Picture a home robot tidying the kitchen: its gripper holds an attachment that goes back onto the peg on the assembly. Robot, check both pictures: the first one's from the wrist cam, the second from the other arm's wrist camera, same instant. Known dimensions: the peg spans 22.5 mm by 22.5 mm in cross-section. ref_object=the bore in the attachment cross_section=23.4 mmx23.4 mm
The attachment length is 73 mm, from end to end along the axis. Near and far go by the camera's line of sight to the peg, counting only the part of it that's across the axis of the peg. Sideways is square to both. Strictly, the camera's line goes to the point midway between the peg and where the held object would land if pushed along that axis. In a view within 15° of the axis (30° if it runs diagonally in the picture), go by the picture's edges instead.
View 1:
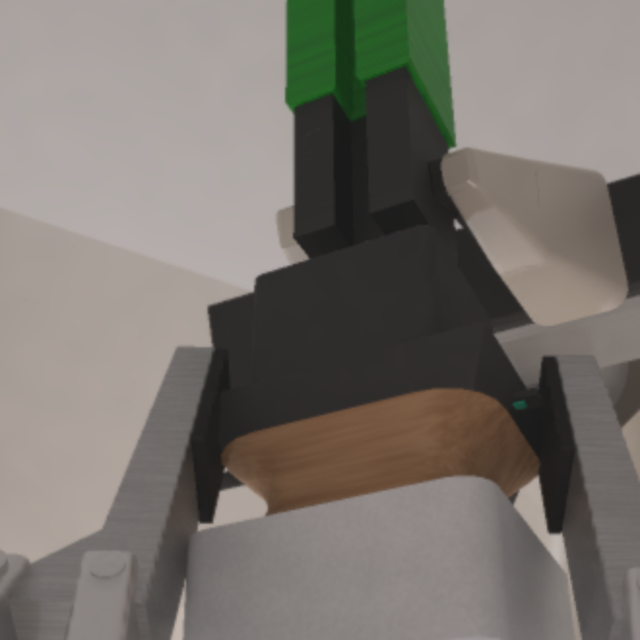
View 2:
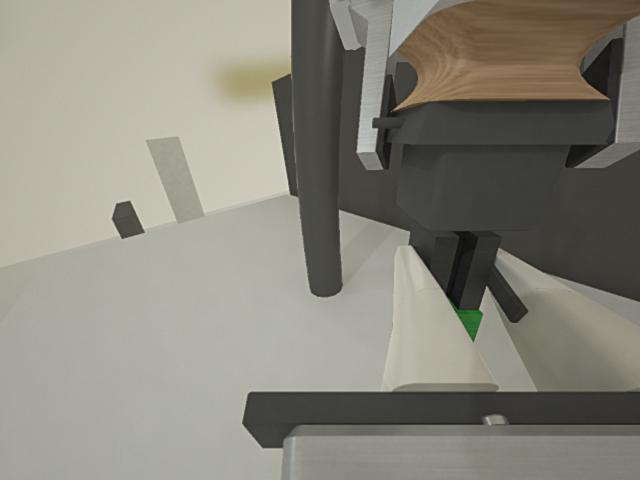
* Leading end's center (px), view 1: (376, 302)
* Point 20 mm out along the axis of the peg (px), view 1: (381, 350)
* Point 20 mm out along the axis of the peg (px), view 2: (464, 171)
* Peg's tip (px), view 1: (378, 256)
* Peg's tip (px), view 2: (452, 225)

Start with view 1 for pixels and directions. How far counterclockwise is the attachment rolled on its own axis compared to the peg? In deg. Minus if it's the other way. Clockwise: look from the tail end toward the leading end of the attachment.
0.0
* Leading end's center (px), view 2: (455, 214)
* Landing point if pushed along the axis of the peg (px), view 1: (375, 275)

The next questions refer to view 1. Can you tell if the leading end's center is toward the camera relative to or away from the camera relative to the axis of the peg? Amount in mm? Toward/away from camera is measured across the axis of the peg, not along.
Away, 5.4 mm

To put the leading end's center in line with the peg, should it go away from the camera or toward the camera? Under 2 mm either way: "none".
Toward

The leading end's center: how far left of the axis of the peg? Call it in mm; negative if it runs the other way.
0.6

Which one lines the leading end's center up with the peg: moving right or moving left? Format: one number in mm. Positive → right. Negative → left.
0.6
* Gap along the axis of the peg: 6.1 mm
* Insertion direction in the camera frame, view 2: [0.00, 0.92, 0.39]
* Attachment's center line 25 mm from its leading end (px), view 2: (473, 137)
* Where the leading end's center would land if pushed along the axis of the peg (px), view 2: (452, 230)

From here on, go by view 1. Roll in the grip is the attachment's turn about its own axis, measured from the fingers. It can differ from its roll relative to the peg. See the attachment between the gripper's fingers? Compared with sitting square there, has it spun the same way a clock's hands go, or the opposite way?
It has spun the opposite way to a clock's hands, by 23.8°.

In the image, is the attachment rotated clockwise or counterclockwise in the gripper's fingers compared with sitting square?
counterclockwise
